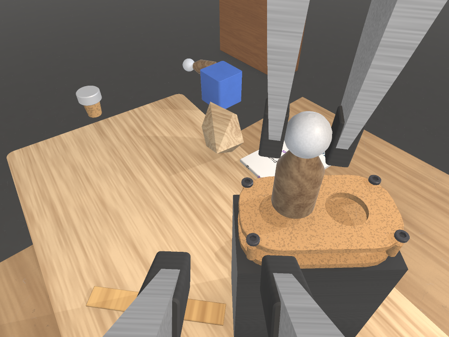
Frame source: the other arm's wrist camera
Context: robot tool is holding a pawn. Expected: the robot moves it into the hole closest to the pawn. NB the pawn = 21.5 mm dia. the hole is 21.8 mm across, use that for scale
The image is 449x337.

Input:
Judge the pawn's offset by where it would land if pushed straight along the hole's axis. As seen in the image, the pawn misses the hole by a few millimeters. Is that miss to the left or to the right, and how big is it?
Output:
To the right, 5 mm

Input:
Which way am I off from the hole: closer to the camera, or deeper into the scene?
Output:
Deeper into the scene.

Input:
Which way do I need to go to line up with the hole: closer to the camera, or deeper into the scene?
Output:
Closer to the camera.
